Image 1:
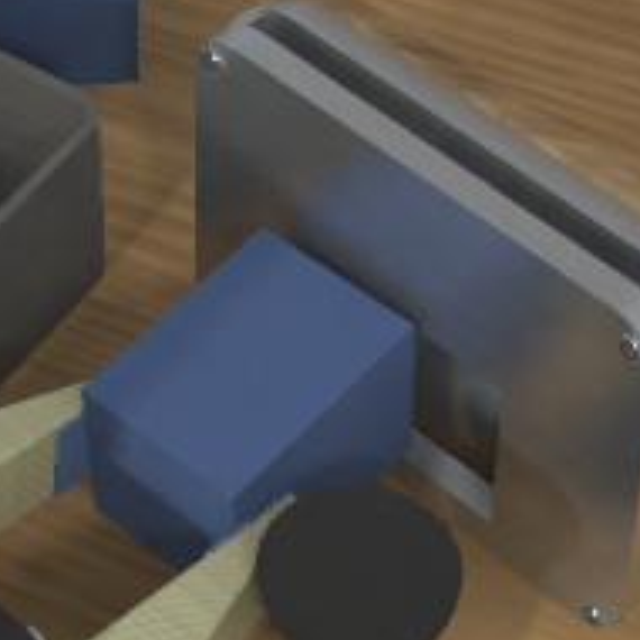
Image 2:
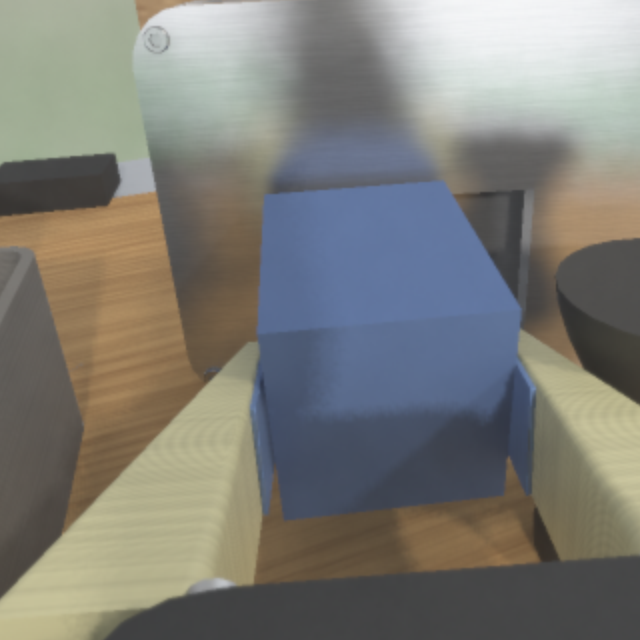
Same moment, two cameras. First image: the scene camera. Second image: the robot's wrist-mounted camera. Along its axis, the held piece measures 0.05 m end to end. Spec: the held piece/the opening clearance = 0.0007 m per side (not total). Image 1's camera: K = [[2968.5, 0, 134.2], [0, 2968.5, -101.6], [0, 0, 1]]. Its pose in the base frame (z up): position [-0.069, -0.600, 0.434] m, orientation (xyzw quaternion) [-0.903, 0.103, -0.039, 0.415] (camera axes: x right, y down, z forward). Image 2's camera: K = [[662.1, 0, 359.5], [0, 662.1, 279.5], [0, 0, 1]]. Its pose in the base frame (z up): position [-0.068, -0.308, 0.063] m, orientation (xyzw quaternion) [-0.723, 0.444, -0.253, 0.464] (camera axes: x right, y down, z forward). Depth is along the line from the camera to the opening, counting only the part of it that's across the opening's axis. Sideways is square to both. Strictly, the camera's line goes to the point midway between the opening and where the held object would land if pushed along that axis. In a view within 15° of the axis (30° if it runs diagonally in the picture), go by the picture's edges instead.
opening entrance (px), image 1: (419, 401)
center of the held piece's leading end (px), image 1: (338, 337)
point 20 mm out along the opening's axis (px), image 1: (346, 461)
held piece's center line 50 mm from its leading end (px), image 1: (160, 503)
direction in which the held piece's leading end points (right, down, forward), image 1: [0.68, -0.53, 0.51]
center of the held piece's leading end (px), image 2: (358, 266)
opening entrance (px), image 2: (443, 276)
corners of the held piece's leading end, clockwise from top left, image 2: (264, 194), (443, 180), (440, 329), (282, 344)
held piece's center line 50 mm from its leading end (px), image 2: (393, 423)
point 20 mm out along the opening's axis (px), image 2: (460, 320)
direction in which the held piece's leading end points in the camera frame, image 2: [-0.11, -0.49, 0.87]
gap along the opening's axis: 2.2 mm
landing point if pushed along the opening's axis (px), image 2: (358, 262)
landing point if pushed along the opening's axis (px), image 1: (345, 330)

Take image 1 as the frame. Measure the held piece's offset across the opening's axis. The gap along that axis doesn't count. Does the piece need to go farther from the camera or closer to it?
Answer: Closer to the camera, by 5.0 mm.

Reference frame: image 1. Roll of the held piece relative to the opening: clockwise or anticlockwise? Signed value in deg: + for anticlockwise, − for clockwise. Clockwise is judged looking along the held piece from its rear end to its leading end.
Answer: 0.0

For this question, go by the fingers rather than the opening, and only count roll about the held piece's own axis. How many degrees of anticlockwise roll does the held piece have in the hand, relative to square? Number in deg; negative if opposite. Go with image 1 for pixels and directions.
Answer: -0.1

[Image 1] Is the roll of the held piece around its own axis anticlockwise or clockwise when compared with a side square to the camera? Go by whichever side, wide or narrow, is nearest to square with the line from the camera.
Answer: anticlockwise

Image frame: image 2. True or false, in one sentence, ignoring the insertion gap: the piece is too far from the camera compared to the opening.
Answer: False, it is not too far from the camera.

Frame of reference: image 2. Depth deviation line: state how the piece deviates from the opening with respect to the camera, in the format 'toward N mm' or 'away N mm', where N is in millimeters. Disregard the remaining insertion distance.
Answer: toward 8.4 mm

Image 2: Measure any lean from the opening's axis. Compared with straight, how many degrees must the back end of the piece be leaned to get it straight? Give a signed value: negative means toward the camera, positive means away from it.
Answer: -4.0°

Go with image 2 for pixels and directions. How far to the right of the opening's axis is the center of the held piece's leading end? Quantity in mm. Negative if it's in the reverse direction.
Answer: -17.6

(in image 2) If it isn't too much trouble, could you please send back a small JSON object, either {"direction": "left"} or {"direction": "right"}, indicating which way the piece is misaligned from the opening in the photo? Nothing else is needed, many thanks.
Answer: {"direction": "left"}
